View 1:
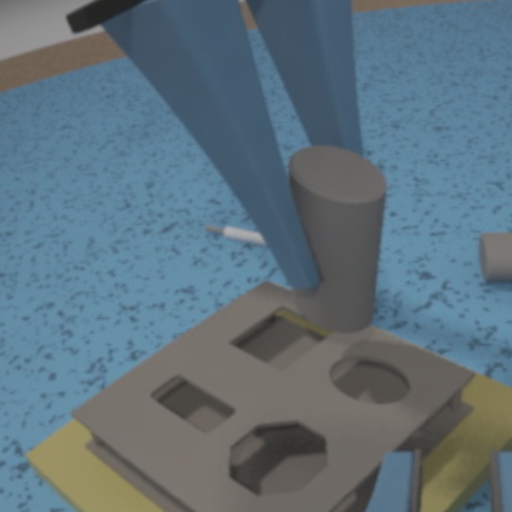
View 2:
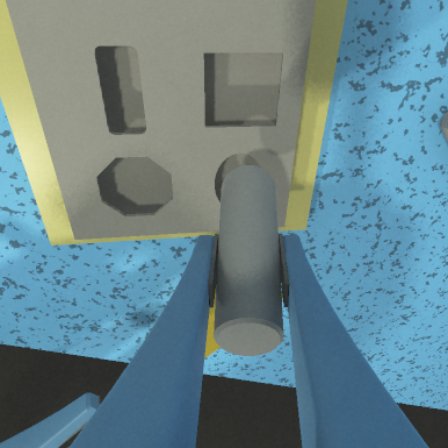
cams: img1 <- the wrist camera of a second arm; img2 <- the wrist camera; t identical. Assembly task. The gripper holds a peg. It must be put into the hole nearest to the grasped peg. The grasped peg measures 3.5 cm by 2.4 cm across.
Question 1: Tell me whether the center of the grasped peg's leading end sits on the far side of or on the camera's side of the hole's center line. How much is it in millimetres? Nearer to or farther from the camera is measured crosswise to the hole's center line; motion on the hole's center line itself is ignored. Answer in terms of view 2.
16 mm to the camera's side
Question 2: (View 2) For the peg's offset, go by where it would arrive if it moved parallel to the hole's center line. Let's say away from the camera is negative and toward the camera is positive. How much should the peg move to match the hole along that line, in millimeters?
-16 mm
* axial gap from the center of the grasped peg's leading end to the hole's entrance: 29 mm
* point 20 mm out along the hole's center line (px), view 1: x=366, y=339
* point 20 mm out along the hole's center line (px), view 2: x=244, y=207
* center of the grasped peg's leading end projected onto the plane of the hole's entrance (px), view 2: x=239, y=156
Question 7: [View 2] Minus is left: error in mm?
4 mm
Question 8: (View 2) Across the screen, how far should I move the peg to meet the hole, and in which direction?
4 mm to the left
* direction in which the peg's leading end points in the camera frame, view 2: [0.00, -0.80, 0.60]
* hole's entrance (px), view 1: x=369, y=379
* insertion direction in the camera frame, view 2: [-0.15, -0.62, 0.77]
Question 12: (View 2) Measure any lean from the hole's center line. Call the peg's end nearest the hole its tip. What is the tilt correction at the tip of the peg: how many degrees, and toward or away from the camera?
13° away from the camera
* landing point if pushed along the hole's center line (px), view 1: x=338, y=364
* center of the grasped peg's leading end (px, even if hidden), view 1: x=332, y=305
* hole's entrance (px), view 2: x=238, y=183
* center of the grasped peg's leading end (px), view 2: x=248, y=190
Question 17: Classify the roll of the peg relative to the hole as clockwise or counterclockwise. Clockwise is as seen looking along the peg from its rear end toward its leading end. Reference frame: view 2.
counterclockwise
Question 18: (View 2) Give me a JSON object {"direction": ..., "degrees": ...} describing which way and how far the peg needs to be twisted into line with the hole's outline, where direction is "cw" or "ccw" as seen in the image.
{"direction": "cw", "degrees": 4}
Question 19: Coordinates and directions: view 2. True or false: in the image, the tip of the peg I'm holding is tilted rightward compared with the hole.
True
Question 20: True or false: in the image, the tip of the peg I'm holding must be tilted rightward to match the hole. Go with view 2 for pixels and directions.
False
